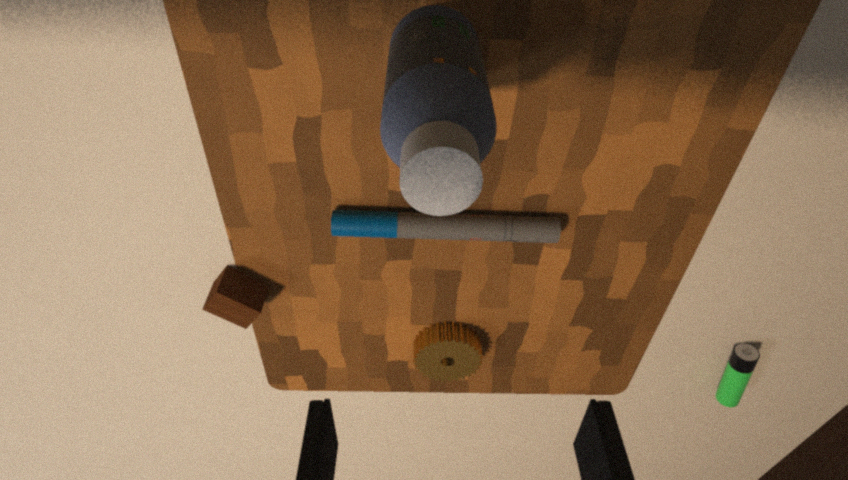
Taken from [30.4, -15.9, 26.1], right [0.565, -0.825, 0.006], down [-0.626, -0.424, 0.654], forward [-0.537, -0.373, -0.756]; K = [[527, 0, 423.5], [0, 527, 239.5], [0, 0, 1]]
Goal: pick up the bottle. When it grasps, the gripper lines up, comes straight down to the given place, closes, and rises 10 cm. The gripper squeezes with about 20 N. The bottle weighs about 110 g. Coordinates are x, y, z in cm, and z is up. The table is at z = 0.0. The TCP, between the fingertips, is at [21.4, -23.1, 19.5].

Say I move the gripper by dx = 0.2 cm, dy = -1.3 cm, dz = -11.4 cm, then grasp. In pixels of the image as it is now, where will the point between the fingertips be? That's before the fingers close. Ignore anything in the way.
[471, 174]

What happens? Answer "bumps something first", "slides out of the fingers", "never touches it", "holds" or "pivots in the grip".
bumps something first
